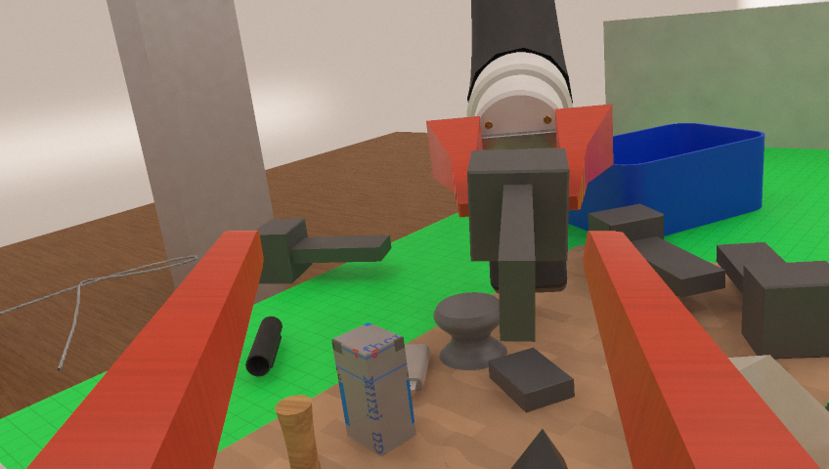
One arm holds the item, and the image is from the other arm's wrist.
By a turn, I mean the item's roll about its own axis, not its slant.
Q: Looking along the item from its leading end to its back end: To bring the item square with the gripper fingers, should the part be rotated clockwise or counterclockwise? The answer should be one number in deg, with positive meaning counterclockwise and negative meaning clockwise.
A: 3

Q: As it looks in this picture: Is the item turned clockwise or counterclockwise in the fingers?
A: Clockwise

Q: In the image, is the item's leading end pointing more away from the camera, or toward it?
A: Toward
